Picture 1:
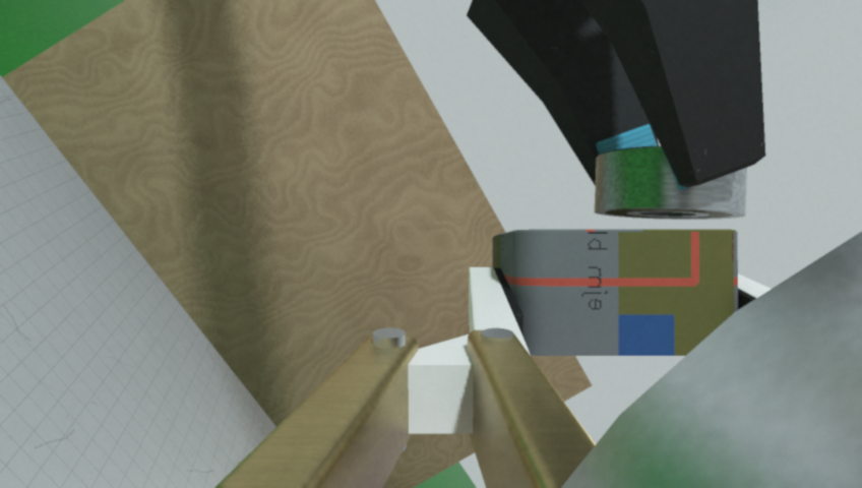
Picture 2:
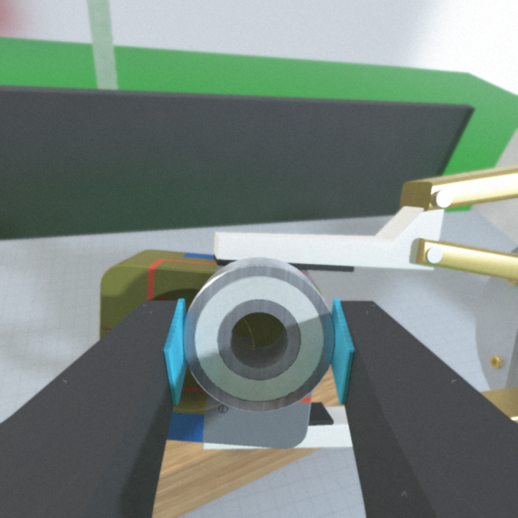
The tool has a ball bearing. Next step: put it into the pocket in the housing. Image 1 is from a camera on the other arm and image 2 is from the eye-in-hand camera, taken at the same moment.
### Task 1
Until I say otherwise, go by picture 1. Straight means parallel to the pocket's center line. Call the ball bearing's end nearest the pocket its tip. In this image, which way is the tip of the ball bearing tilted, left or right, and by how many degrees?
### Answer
Left, 2.5 degrees

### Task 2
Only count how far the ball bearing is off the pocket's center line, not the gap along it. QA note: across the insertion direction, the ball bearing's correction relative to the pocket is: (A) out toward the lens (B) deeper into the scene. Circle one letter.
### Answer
B

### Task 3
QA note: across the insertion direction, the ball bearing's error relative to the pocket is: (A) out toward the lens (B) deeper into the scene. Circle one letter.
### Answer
A

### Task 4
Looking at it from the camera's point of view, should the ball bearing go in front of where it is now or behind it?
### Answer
behind

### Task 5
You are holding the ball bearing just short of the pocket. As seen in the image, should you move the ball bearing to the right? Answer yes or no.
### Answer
No

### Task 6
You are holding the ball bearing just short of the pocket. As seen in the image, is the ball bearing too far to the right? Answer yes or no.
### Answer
Yes

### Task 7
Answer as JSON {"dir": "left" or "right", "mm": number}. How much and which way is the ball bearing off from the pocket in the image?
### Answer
{"dir": "right", "mm": 14}
